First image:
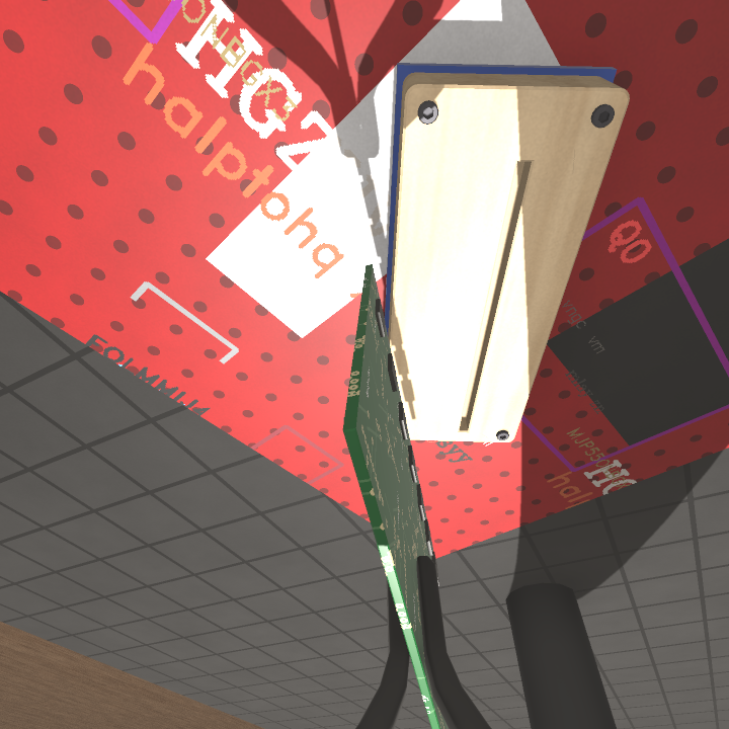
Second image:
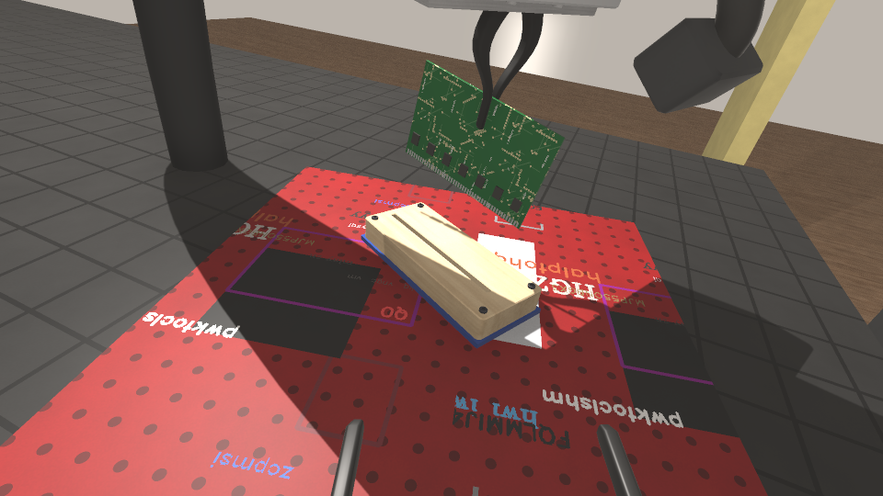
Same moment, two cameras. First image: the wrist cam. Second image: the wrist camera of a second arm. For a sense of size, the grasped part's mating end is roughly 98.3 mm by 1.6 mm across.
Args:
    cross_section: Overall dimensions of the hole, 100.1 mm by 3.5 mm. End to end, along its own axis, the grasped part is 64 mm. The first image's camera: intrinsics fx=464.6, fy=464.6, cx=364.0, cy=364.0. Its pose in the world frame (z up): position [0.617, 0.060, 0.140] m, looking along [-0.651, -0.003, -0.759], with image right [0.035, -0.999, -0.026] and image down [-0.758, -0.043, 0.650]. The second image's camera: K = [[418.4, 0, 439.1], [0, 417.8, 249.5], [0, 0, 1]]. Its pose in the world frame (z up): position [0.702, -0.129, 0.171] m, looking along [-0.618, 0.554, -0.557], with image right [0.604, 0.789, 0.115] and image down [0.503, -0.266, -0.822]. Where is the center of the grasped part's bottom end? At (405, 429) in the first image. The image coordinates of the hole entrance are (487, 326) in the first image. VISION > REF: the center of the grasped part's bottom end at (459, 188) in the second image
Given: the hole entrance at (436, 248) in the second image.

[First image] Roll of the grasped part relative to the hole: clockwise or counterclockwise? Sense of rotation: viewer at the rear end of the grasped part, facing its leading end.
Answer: counterclockwise

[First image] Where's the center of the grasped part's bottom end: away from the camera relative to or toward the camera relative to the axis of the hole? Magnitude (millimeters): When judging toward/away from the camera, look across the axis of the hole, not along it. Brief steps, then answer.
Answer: The first image: leading end at (405, 429), hole at (487, 326)
The second image: leading end at (459, 188), hole at (436, 248)
Let g be the gap along the axis, d the offset away from the first image's camera, and s the offset to the right in the first image
s ≈ -29.1 mm
In the first image it looks 21.3 mm out along the axis: 0.61 g + 0.78 d + 0.12 s = 21.3
In the second image it looks 9.9 mm across the axis (right is positive): -0.84 d - 0.55 s = 9.9
Solving: g = 31.3 mm, d = 7.3 mm
Answer: away, 7.3 mm

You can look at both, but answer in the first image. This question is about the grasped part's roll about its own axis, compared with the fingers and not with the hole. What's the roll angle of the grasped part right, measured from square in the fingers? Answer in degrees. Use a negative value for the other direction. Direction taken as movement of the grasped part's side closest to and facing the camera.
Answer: -13

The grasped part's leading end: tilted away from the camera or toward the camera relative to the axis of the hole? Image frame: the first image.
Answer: away

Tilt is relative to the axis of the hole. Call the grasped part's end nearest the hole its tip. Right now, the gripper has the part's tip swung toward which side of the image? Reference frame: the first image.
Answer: Left

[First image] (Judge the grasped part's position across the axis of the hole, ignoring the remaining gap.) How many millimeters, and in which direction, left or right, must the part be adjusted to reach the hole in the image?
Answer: 29.1 mm, right

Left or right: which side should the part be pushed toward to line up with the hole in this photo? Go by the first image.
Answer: right

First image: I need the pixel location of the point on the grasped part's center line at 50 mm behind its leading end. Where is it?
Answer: (413, 587)

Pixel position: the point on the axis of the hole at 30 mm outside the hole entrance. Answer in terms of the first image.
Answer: (507, 392)

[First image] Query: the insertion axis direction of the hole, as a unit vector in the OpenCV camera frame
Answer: [0.03, -0.65, 0.76]

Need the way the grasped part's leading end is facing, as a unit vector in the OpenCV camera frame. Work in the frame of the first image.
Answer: [0.04, -0.49, 0.87]

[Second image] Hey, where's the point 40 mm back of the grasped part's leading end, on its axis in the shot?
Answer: (477, 134)

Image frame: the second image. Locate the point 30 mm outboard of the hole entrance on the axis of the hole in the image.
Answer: (441, 207)

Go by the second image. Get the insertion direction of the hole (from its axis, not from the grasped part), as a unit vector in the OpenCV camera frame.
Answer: [-0.11, 0.82, 0.56]

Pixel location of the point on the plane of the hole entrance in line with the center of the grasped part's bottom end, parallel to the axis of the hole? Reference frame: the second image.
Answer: (452, 228)

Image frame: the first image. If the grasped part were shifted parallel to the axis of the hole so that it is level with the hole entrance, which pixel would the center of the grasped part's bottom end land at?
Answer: (401, 358)

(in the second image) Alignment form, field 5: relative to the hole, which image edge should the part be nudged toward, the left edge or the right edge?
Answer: Left edge

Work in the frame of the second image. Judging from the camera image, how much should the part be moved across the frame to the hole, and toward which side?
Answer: 9.4 mm toward the left
